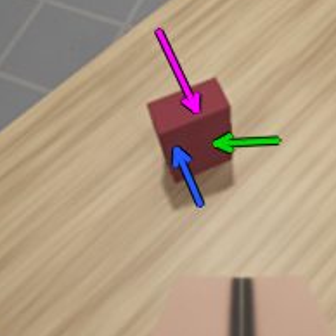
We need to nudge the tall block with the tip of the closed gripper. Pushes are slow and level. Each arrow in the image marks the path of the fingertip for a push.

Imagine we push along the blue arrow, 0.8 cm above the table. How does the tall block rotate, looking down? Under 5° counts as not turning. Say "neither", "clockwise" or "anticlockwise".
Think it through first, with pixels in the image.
The push goes from [200, 204] to [176, 149].
In the image, it goes mostly up.
The center of mass is at [193, 134]. Projected to the push's height, it's at [197, 152].
The push's line passes left of the center of mass.
Pushing up, left of the center of mass, turns it clockwise.
Answer: clockwise
